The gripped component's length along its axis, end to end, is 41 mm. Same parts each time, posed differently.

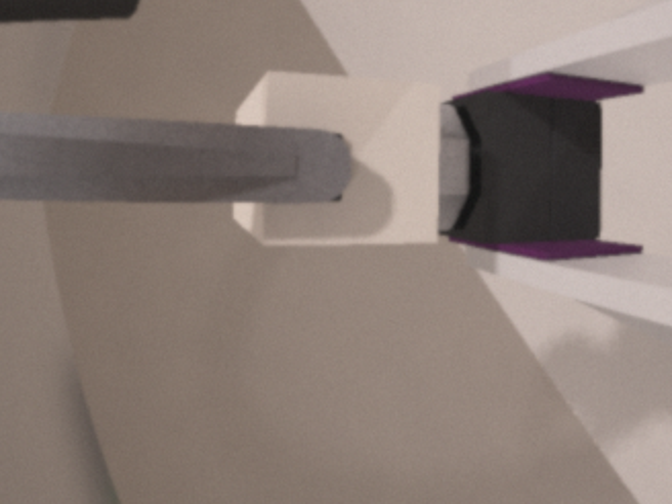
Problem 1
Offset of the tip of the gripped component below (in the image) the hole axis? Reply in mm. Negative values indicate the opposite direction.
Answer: 0

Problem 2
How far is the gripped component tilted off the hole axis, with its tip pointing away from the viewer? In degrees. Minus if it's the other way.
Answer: 0

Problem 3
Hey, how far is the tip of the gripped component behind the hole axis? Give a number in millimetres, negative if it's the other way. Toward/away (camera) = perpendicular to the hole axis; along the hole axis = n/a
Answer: 0
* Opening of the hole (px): x=453, y=168

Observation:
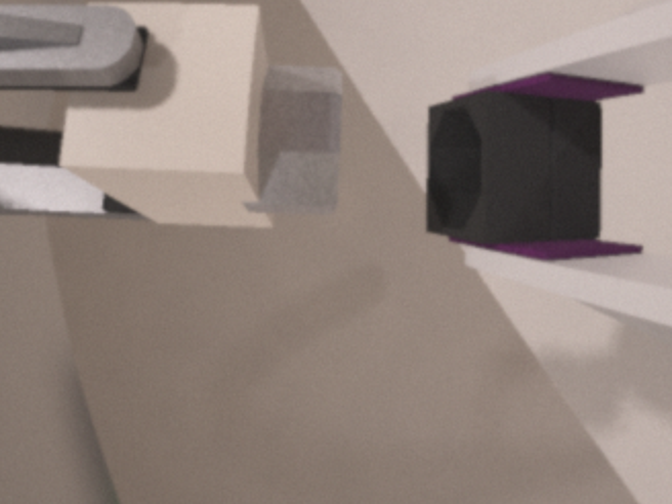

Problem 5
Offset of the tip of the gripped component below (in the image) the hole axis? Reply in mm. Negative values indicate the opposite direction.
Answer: -4

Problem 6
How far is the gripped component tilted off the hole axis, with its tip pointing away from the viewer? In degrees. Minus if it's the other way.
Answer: -12

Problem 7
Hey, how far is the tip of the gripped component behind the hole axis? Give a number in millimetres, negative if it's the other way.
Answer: -6
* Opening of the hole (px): x=453, y=168

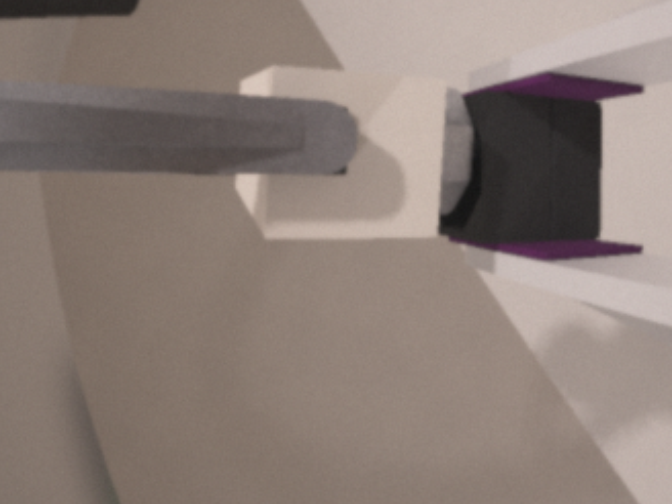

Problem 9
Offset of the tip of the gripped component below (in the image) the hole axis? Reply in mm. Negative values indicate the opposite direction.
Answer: -4

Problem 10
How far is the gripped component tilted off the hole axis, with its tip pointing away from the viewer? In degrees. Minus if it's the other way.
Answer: 0

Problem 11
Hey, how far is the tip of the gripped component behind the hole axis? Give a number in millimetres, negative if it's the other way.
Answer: 0
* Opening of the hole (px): x=453, y=168
